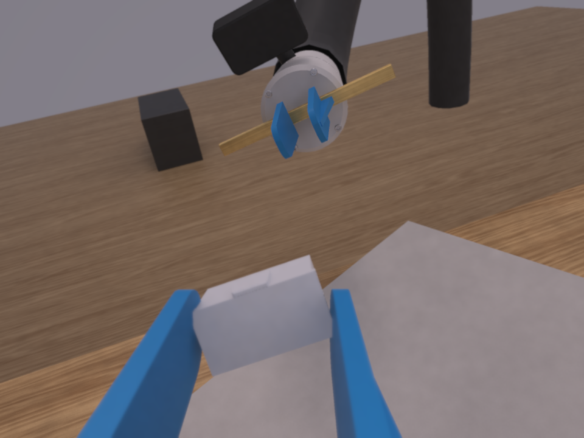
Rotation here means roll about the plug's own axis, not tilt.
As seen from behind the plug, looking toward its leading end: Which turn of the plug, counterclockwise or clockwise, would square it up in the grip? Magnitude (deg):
clockwise, 19 degrees
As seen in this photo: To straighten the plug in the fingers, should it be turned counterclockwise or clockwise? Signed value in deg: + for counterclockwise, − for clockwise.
-19
